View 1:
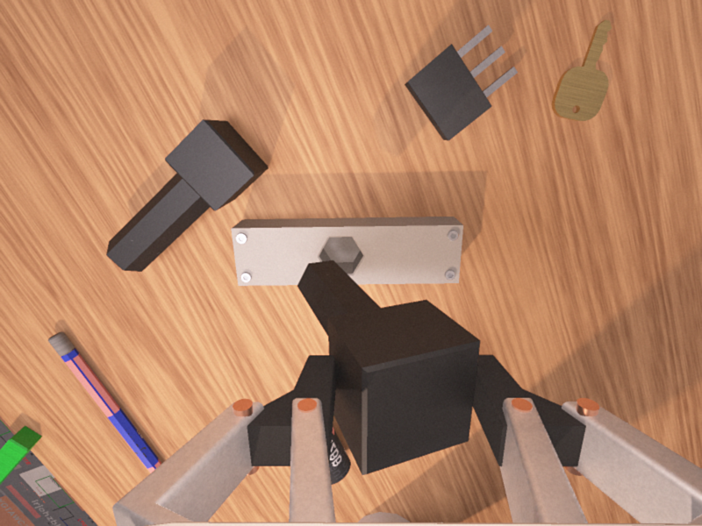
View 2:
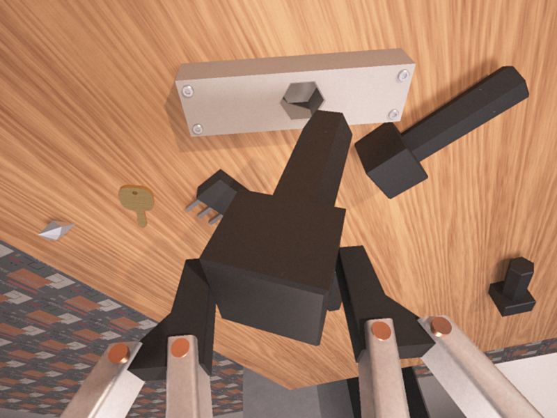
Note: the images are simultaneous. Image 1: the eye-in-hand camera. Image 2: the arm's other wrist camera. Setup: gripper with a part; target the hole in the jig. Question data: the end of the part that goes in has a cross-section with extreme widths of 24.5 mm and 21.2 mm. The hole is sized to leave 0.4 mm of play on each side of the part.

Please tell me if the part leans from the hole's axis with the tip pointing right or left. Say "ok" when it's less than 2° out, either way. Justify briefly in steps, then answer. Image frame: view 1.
Tip at (320, 281)
50 mm back along its center line: (358, 328)
If it were straight, that would be at (309, 332)
The difference has a component of 48.0 px right
At about 2.7 px/mm, that's 48.0 / 2.7 = 17.8 mm
Its back end leans asin(17.8 / 50) = 21° that way, so its tip points left
Answer: Left

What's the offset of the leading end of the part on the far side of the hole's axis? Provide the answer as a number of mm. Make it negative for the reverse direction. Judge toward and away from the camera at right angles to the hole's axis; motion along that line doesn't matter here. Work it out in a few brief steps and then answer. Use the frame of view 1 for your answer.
View 1: tip at (320, 281), hole at (341, 256)
View 2: tip at (328, 129), hole at (302, 102)
Let g be the gap along the axis, d the offset away from view 1's camera, and s the offset to the right in view 1
s ≈ -8.1 mm
In view 1 it looks 13.3 mm out along the axis: 0.31 g + 0.95 d + 0.06 s = 13.3
In view 2 it looks 15.8 mm out along the axis: 0.48 g - 0.79 d - 0.37 s = 15.8
Solving: g = 32.9 mm, d = 3.8 mm
Answer: 3.8
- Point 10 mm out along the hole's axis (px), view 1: (340, 261)
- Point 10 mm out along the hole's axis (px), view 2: (304, 111)
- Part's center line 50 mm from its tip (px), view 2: (303, 198)
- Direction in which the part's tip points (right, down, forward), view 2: [0.29, -0.70, 0.65]
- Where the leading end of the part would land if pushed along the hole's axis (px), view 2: (317, 97)
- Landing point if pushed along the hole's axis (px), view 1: (325, 259)
